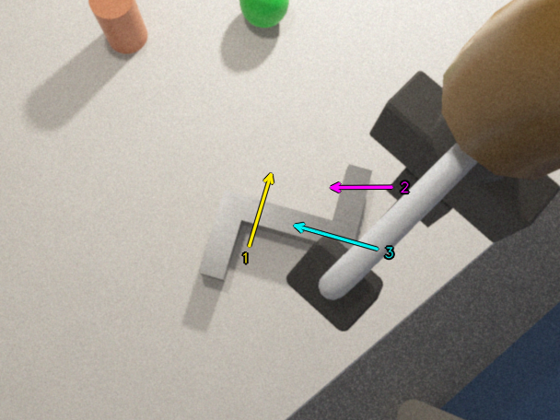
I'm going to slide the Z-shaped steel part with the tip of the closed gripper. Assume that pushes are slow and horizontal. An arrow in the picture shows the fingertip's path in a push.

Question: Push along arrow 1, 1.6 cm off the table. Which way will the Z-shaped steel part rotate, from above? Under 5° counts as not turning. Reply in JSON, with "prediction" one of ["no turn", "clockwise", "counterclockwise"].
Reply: {"prediction": "clockwise"}
